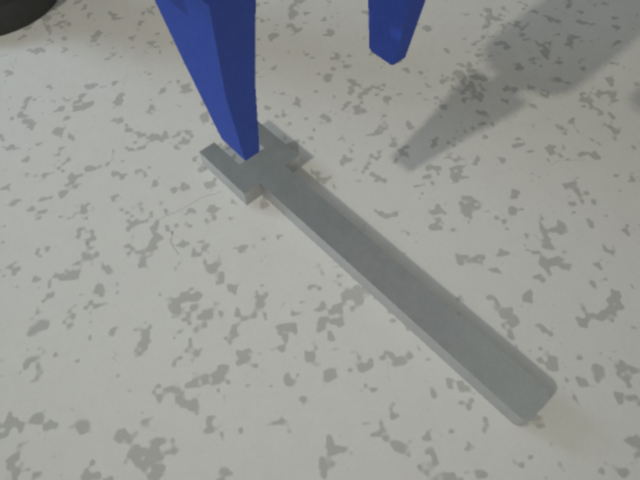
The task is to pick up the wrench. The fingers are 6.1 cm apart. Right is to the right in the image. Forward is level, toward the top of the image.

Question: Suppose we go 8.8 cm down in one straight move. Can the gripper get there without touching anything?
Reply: No.
